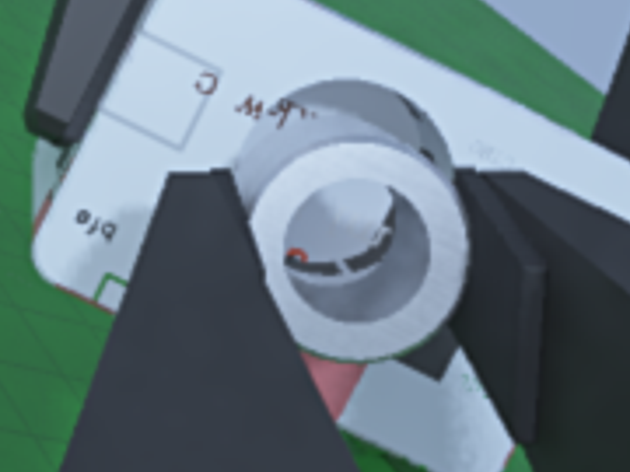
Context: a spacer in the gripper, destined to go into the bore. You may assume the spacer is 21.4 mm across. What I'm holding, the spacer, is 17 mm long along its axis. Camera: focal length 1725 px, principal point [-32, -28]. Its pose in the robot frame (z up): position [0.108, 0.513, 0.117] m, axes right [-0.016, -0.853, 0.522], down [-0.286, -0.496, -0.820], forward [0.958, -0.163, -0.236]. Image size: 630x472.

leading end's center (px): [328, 219]
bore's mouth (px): [344, 188]
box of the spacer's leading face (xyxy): [223, 115, 434, 323]
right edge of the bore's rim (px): [456, 189]
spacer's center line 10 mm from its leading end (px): [344, 237]
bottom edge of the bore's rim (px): [342, 297]
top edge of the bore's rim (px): [346, 78]
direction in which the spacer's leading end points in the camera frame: [0.06, -0.03, 1.00]
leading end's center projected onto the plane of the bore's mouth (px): [305, 190]
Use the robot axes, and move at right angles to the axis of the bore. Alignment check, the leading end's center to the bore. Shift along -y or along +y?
-y
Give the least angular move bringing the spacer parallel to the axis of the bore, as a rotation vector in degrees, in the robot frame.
[0, -2, 2]
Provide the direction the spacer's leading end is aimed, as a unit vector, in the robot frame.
[0.96, -0.20, -0.18]
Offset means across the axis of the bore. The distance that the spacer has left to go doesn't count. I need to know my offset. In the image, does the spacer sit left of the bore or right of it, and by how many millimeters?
Left of it, 4.3 mm
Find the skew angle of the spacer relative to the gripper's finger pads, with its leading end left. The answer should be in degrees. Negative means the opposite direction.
-1
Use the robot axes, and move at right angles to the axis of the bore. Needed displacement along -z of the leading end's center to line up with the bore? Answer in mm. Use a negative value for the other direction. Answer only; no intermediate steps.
-2.4
